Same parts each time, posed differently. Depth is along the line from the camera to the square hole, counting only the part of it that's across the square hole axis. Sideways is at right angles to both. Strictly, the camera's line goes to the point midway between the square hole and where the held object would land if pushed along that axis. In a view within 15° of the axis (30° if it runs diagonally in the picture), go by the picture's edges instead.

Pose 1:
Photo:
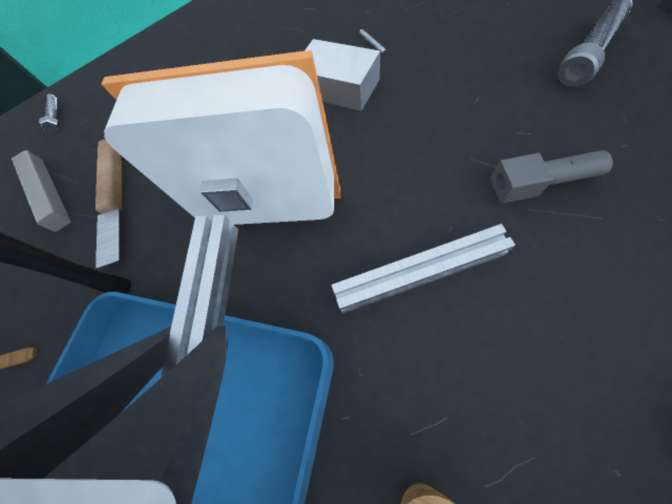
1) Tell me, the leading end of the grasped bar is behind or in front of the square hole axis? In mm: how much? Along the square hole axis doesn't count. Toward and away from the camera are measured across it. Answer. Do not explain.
In front, 3.5 mm

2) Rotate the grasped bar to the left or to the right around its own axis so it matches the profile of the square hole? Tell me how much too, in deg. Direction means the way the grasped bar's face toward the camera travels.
0°

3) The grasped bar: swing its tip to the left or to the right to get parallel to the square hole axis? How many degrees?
0°

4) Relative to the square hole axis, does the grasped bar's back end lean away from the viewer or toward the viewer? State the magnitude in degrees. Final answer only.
0°

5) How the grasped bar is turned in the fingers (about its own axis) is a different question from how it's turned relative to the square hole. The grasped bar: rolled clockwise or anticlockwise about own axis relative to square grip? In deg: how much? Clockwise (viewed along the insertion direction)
Anticlockwise, 7°

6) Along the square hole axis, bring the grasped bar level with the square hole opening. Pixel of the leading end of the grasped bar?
(222, 197)

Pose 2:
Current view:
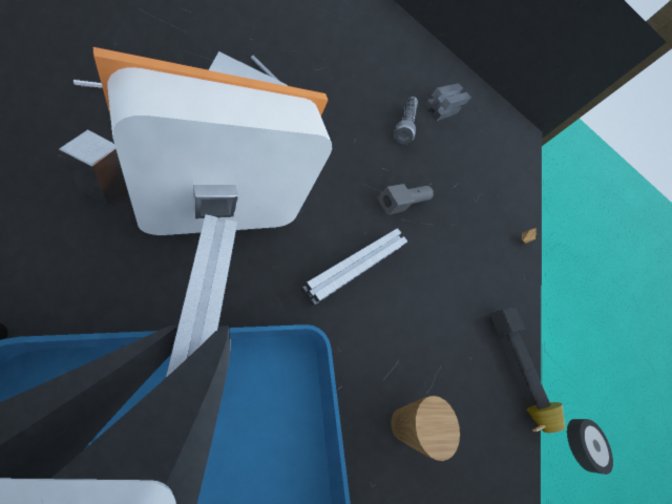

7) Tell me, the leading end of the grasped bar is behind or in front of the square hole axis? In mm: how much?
Behind, 1.6 mm

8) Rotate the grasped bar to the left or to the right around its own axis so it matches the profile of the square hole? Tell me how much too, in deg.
Left, 1°

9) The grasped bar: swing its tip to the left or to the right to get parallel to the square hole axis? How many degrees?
Left, 20°

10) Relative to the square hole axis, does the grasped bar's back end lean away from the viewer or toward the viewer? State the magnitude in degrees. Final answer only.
0°

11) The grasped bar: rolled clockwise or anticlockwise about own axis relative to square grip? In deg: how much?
Clockwise, 26°

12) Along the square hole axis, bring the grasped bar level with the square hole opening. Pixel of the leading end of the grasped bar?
(216, 209)
